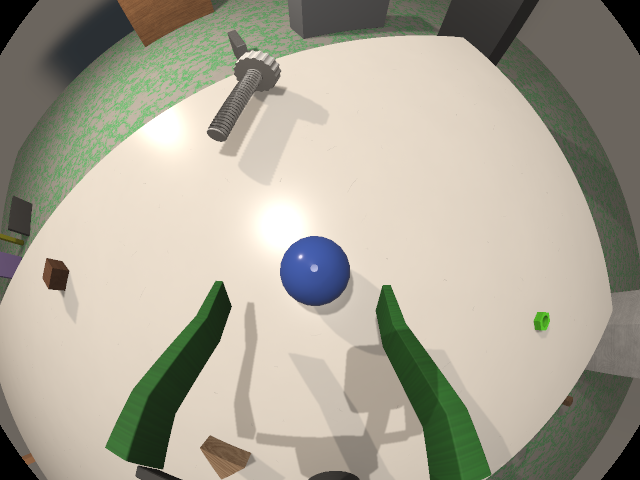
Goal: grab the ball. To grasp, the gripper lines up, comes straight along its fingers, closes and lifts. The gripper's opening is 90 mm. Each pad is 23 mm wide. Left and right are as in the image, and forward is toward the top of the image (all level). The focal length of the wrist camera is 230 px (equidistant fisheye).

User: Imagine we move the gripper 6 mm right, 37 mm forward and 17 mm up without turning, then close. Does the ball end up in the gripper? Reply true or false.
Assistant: false
